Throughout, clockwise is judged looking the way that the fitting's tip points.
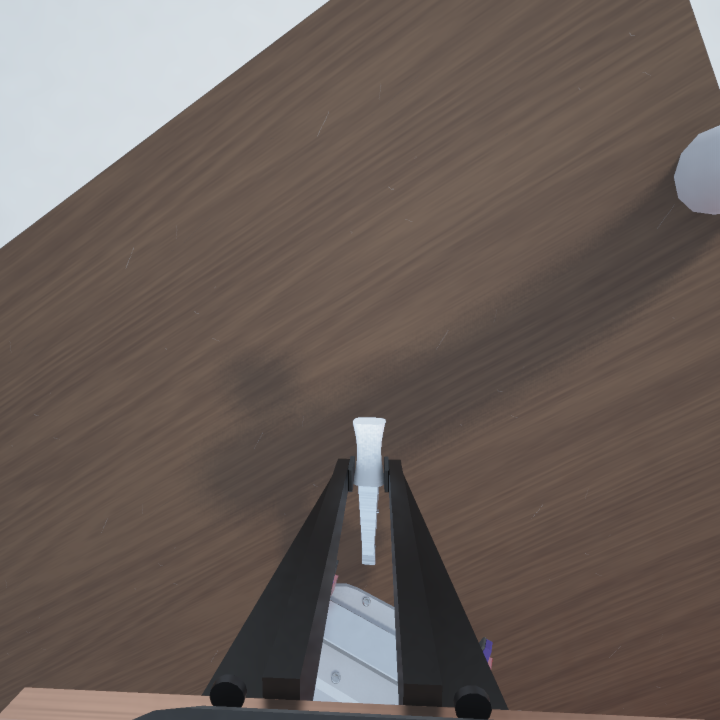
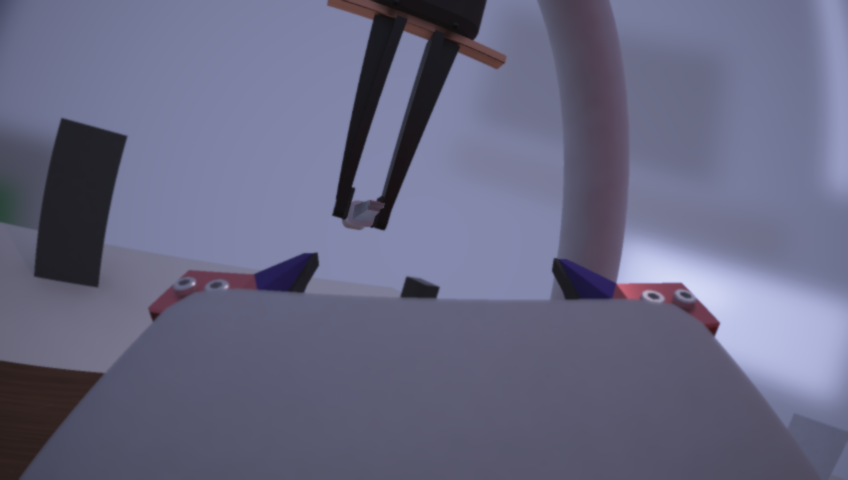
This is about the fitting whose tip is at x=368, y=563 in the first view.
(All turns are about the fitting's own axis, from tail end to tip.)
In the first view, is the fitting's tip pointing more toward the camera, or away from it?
Away

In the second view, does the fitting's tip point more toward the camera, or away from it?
Toward

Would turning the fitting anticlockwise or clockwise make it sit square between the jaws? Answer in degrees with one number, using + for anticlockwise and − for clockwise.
+7
